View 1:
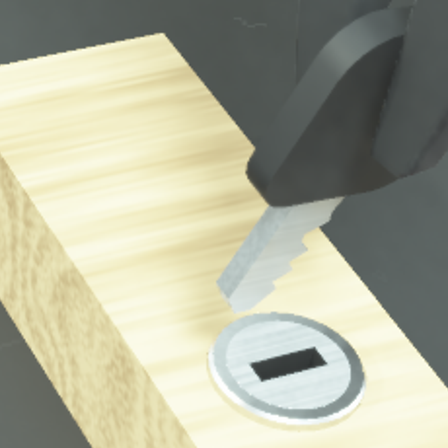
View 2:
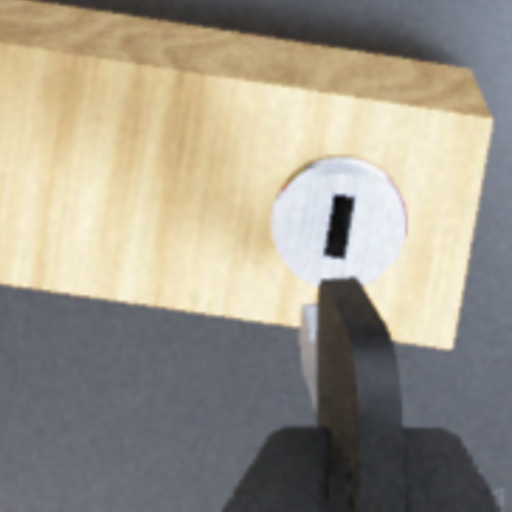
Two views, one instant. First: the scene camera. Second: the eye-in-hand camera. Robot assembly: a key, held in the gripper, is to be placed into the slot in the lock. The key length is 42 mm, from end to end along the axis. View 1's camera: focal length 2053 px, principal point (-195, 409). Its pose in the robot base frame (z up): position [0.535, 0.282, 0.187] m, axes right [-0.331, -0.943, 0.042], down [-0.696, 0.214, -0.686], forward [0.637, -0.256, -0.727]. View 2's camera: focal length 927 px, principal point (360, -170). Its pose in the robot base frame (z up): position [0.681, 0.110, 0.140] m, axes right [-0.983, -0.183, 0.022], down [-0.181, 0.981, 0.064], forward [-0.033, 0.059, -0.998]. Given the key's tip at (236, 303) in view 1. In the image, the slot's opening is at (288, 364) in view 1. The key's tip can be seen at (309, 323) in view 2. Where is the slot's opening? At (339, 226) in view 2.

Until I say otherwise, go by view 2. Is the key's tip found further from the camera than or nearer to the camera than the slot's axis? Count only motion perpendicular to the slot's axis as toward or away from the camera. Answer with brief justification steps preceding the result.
View 2: tip at (309, 323), slot at (339, 226)
View 1: tip at (236, 303), slot at (288, 364)
Let g be the gap along the axis, d the offset away from view 2's camera, and s the offset to the right in view 2
s ≈ -3.4 mm
In view 2 it looks 10.7 mm out along the axis: 0.45 g + 0.89 d + 0.03 s = 10.7
In view 1 it looks 4.9 mm out along the axis: 0.73 g - 0.51 d - 0.45 s = 4.9
Solving: g = 9.7 mm, d = 7.2 mm
Answer: further
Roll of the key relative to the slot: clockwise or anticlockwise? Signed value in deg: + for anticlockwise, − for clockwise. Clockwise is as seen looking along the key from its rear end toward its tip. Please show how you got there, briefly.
Across its tip, its midline runs from (299, 324) to (319, 322)
Matched to the slot, that would run from (299, 322) to (319, 324)
So it's rolled about 9° anticlockwise
Answer: +9
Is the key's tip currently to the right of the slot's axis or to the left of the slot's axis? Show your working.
Tip at (309, 323), slot at (339, 226)
Gap along the axis ≈ 9.7 mm
Pushed straight in, it lands at (312, 279)
Its miss has a component of 25.8 px to the left
Scale that way ≈ 7.63 px/mm
Offset = 25.8 / 7.63 = 3.4 mm
Answer: left
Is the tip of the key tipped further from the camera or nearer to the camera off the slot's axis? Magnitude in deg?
further, 14°
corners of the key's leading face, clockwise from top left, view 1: (221, 296), (237, 293), (250, 309), (234, 313)
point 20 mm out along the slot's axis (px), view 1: (327, 233)
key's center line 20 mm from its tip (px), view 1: (326, 175)
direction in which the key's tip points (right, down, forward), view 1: [-0.32, 0.63, 0.71]
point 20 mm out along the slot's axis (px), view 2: (339, 315)
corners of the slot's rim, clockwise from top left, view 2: (333, 192), (356, 196), (345, 260), (322, 256)
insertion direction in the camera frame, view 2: [-0.02, -0.06, 1.00]
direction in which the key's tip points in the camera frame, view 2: [-0.19, 0.16, 0.97]
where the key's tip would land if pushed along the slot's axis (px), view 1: (219, 364)
